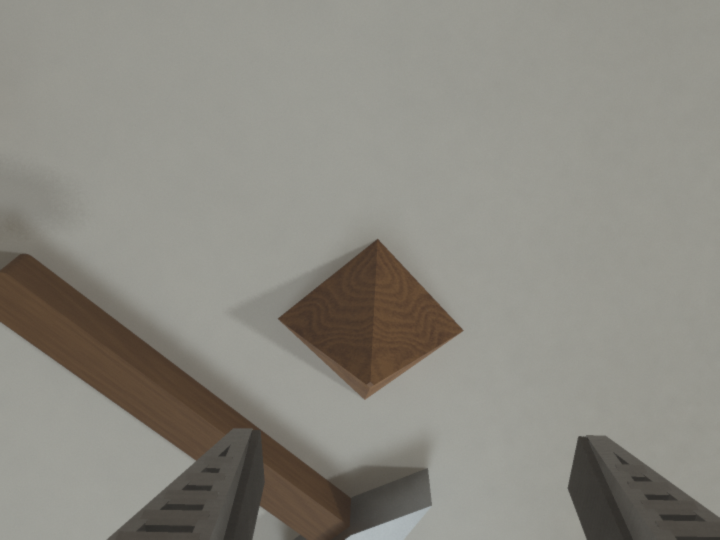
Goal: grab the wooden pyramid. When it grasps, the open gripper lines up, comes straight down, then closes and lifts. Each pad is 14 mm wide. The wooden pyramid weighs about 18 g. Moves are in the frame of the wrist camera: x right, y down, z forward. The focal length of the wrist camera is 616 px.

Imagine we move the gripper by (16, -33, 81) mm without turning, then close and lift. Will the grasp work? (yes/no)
no
